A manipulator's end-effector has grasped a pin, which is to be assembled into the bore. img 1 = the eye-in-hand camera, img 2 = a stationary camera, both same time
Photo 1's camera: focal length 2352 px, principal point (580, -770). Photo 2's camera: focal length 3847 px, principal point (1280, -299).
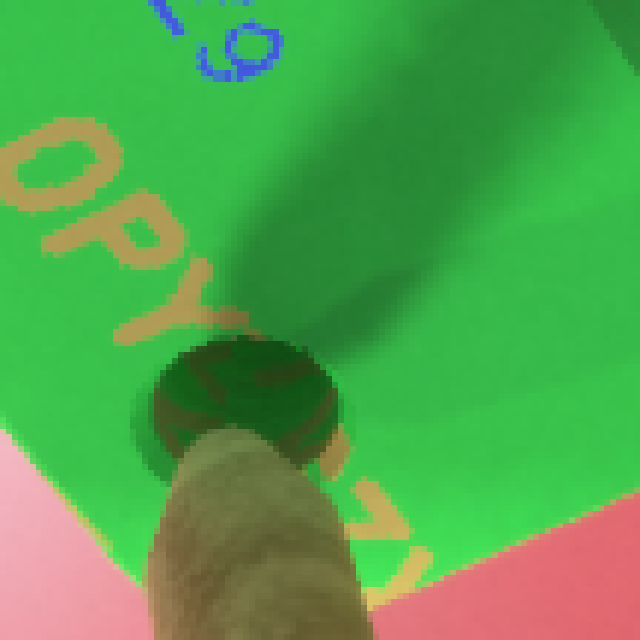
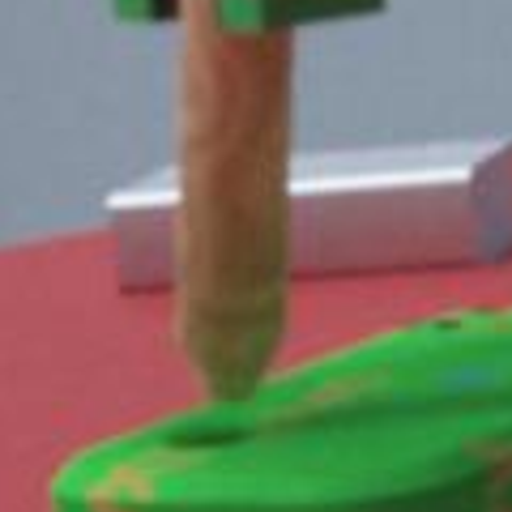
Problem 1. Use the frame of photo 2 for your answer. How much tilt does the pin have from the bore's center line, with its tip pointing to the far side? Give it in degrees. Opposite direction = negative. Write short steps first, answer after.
If it were straight, the pin would be seen about 79° from end-on
It's seen about 64° from end-on
Its rear end leans 79 - 64 = 15° to the near side, so its tip points to the far side
Answer: 15

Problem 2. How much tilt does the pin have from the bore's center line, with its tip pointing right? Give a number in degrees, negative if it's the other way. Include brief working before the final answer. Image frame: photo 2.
Tip at (230, 392)
30 mm back along its center line: (236, 103)
If it were straight, that would be at (199, 84)
The difference has a component of 34.5 px right
At about 10.93 px/mm, that's 34.5 / 10.93 = 3.2 mm
Its rear end leans asin(3.2 / 30) = 6° that way, so its tip points left
Answer: -6

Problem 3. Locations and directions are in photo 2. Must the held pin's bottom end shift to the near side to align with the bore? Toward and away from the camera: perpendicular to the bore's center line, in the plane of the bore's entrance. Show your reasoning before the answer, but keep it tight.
Photo 2: tip at (230, 392), bore at (227, 432)
Photo 1: tip at (221, 462), bore at (244, 423)
Let g be the gap along the axis, d the offset away from photo 2's camera, and s the offset to the right in photo 2
s ≈ 0.6 mm
In photo 2 it looks 3.7 mm out along the axis: 0.98 g + 0.2 d = 3.7
In photo 1 it looks -0.9 mm across the axis (right is positive): -0.96 d + 0.27 s = -0.9
Solving: g = 3.5 mm, d = 1.1 mm
Answer: Yes
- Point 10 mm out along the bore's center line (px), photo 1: (224, 579)
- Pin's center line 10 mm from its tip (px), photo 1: (259, 618)
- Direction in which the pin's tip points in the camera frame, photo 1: [-0.32, -0.31, 0.89]
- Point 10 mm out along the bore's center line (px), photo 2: (217, 329)
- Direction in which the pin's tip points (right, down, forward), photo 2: [-0.09, 0.96, 0.27]
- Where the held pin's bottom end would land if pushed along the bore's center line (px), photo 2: (234, 429)
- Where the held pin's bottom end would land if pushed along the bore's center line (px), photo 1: (228, 409)
